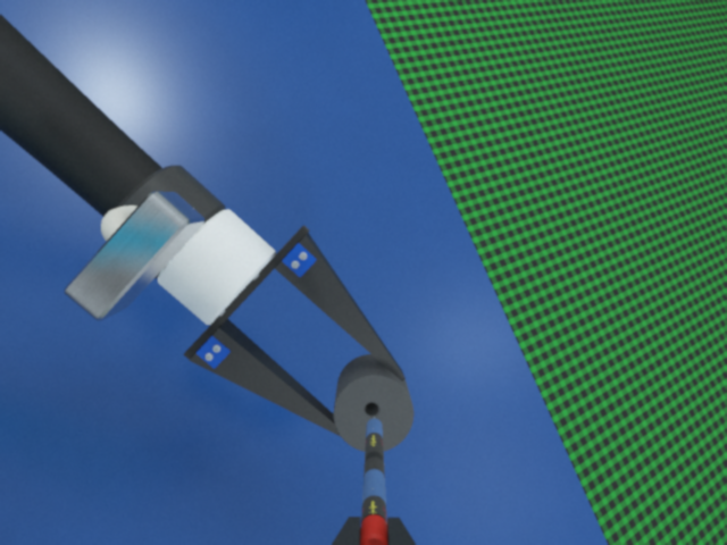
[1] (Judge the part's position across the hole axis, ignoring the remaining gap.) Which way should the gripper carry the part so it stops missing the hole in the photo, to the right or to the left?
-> It should carry it to the left.

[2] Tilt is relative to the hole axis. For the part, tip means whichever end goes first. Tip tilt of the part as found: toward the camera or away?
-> As found, the tip is tilted 6.1° away from the camera.

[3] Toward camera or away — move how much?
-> 15 mm away from the camera.

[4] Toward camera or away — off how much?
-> 15 mm toward the camera.

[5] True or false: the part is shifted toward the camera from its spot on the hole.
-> True
